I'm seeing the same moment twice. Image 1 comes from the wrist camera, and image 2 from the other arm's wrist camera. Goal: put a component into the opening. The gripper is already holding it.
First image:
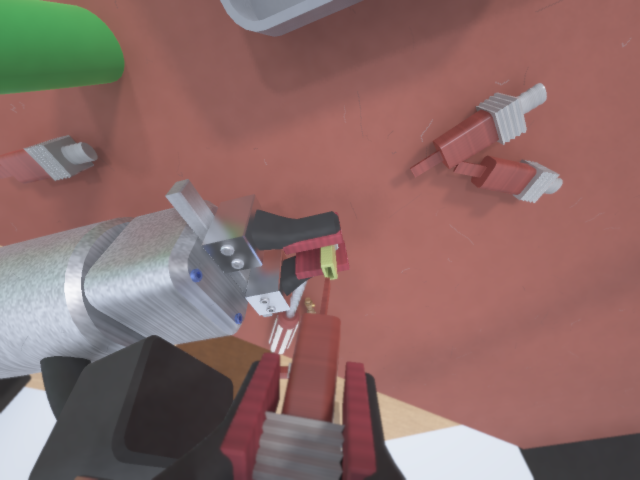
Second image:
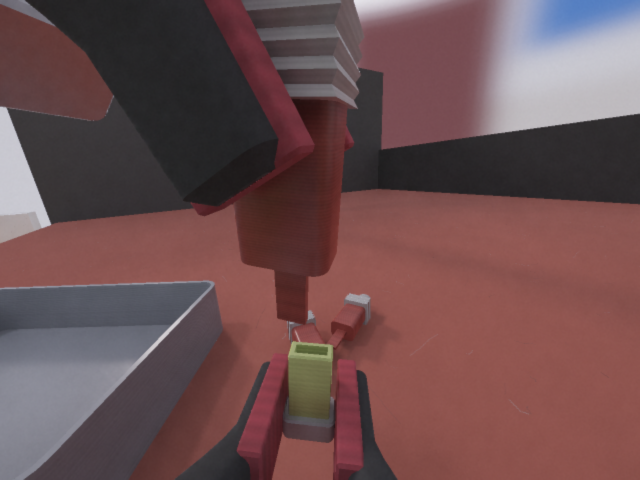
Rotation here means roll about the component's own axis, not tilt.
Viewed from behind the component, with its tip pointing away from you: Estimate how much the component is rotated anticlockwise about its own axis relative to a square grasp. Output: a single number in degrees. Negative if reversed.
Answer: +3.2
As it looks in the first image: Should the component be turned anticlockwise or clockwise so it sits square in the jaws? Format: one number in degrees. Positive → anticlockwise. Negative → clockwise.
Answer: -3.2
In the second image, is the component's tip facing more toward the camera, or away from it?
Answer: away
